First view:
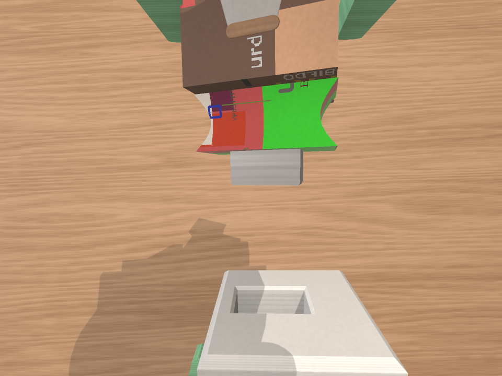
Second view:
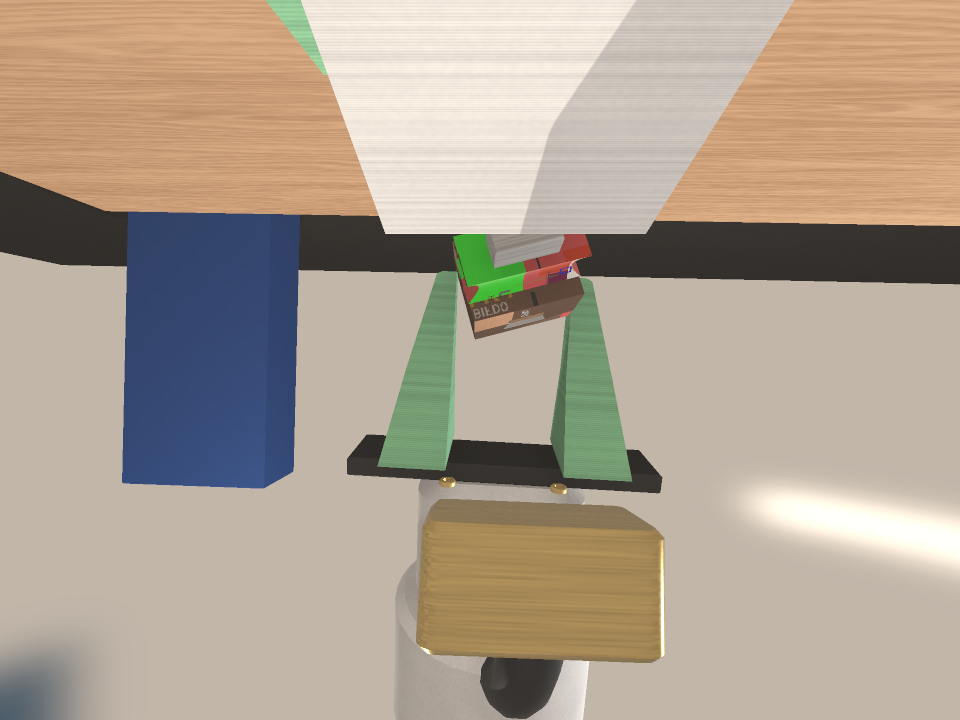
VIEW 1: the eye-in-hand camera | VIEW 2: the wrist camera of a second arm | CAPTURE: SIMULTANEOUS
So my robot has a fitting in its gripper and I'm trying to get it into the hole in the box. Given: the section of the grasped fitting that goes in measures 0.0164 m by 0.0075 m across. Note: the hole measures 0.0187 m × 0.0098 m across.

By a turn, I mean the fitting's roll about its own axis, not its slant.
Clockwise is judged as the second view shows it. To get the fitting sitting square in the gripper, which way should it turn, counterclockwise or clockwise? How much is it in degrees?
18.1 deg clockwise
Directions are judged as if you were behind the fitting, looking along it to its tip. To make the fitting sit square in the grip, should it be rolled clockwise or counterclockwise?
counterclockwise
